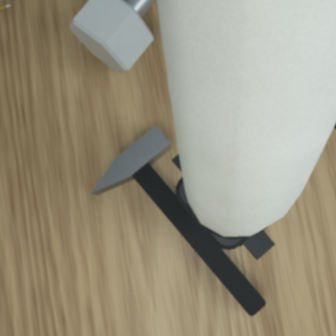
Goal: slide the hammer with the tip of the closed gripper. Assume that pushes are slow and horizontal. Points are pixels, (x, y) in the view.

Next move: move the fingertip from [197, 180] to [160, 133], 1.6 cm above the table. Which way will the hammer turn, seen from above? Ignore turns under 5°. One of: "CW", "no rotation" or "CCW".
CCW
